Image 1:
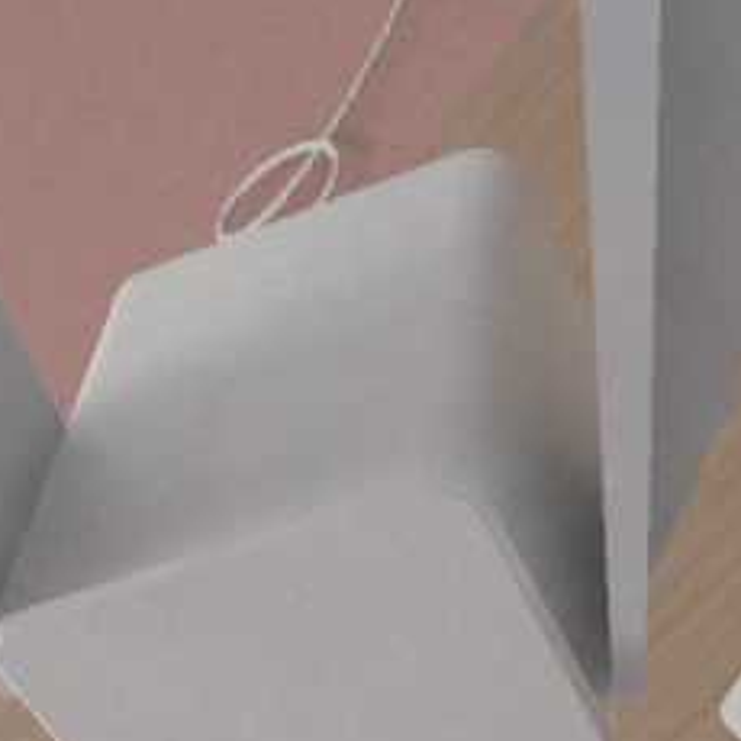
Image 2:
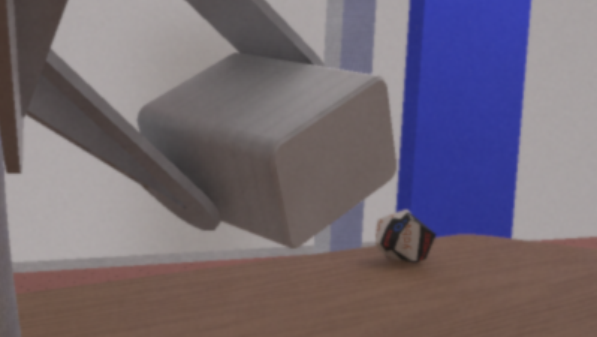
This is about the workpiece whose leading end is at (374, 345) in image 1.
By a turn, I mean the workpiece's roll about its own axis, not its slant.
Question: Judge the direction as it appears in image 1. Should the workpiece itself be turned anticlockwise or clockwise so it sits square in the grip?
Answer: Clockwise
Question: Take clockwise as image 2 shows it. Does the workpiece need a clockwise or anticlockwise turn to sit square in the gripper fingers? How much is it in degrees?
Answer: 21° anticlockwise
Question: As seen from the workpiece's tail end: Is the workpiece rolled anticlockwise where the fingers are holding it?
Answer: Yes
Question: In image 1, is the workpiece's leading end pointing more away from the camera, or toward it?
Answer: Away
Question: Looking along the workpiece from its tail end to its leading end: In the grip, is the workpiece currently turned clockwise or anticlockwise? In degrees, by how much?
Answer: 21° anticlockwise
